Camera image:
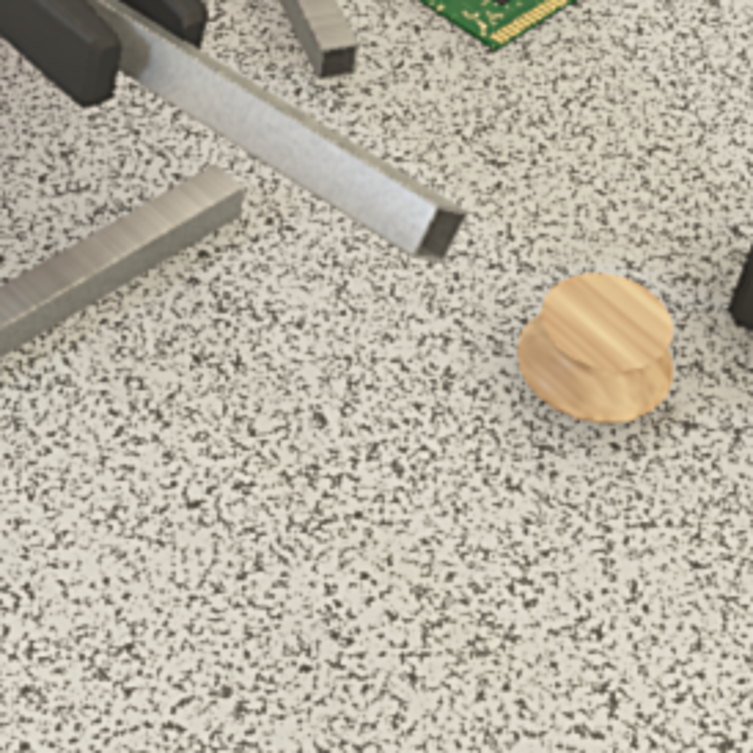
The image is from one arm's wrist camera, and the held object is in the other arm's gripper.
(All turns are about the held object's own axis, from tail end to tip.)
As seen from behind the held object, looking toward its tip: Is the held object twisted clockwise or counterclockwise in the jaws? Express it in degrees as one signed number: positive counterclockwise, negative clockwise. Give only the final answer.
29

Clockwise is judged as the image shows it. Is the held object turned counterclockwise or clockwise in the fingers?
Clockwise

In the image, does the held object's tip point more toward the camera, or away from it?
Toward
